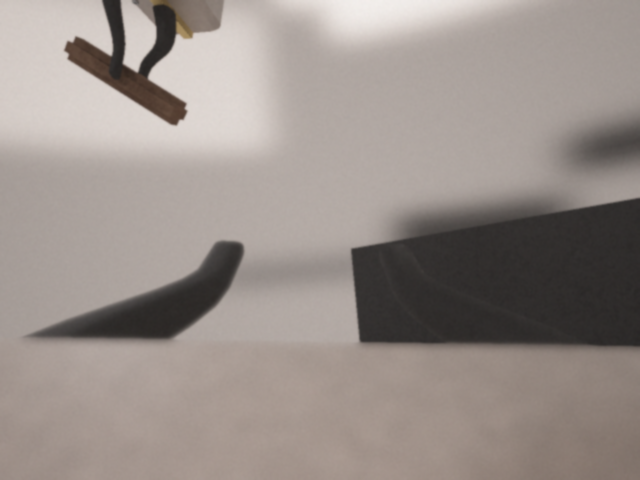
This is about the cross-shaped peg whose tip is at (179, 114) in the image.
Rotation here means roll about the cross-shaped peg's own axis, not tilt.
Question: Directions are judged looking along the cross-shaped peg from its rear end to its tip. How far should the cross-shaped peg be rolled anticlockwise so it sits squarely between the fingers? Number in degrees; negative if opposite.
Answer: 16
